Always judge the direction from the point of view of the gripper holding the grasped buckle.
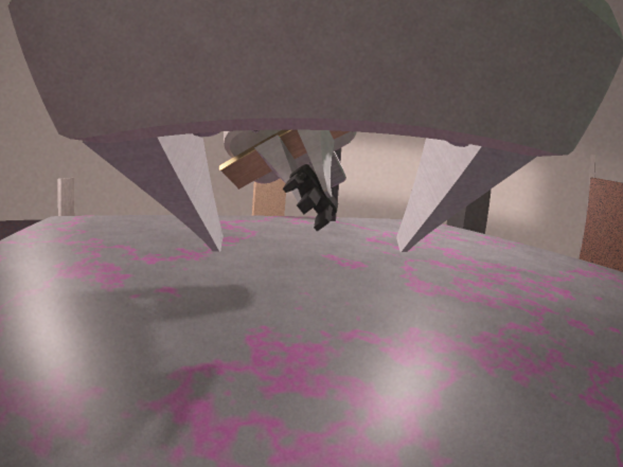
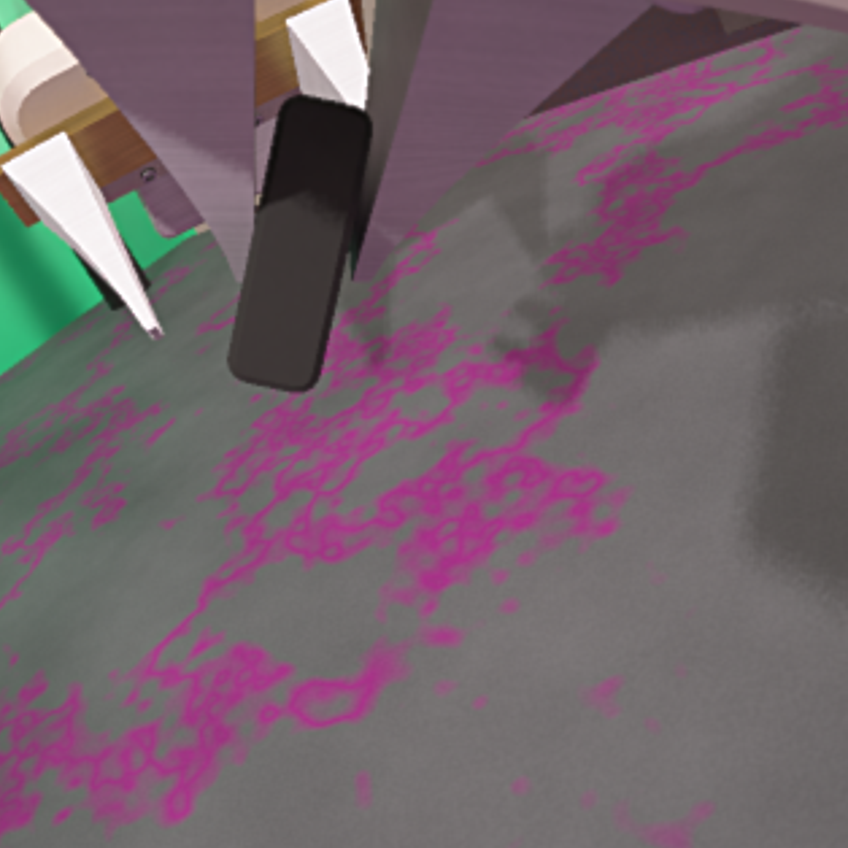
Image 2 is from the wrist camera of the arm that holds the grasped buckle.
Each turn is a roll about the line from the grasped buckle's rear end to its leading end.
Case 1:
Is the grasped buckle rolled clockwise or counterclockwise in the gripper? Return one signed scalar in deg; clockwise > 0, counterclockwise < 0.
11.5
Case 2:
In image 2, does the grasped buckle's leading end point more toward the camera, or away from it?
away
